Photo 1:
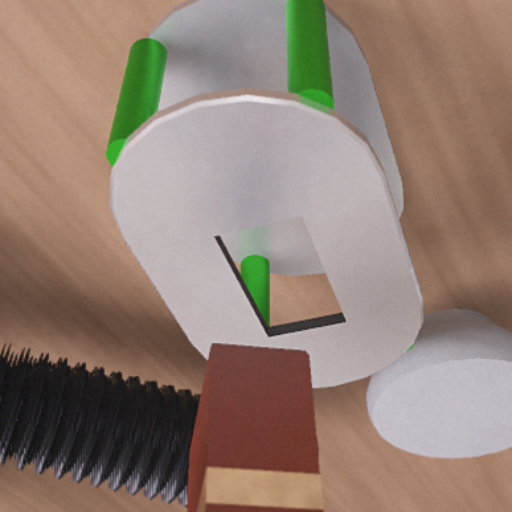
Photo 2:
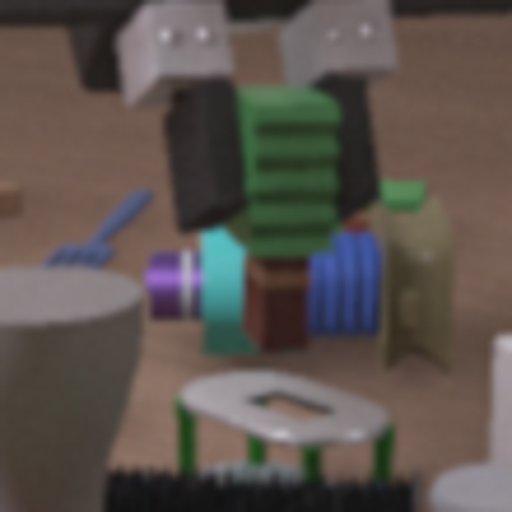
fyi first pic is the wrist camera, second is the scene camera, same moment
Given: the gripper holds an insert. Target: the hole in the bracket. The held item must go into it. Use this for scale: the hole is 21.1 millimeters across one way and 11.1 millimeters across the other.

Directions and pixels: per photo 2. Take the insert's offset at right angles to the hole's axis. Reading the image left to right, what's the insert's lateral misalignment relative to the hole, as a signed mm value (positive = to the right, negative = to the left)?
-3 mm

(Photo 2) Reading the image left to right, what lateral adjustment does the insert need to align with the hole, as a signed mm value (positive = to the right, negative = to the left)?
+3 mm

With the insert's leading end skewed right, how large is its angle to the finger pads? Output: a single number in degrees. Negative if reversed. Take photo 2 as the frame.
0

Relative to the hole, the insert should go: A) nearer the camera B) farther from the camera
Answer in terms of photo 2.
B

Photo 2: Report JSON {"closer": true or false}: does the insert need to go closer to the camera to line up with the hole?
{"closer": false}

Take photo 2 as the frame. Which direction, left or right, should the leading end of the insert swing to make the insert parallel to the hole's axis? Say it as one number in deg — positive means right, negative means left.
1

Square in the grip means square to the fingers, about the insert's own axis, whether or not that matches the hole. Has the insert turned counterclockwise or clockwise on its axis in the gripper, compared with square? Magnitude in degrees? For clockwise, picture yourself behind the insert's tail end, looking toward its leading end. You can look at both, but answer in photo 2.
Clockwise, 10 degrees

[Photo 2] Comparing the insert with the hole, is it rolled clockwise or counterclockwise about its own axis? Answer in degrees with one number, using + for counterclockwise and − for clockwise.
-28

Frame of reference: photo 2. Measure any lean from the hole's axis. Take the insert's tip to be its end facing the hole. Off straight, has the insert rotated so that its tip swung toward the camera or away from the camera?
Toward the camera

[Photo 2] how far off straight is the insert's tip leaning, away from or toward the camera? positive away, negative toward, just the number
-2°

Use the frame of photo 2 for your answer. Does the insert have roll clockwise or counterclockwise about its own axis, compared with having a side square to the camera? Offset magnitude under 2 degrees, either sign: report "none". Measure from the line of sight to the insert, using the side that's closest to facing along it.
Counterclockwise
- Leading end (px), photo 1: (245, 399)
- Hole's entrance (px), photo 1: (283, 281)
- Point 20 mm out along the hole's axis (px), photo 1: (285, 419)
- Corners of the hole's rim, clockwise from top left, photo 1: (213, 236), (301, 216), (346, 322), (268, 337)
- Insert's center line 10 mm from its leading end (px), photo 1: (246, 479)
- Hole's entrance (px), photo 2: (289, 406)
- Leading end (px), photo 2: (274, 341)
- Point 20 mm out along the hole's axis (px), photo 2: (290, 321)
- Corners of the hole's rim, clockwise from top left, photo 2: (241, 400), (277, 390), (339, 411), (302, 422)
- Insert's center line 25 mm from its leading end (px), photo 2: (277, 231)
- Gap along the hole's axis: 16 mm
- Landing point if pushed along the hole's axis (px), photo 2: (274, 410)
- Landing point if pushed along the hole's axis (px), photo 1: (248, 290)
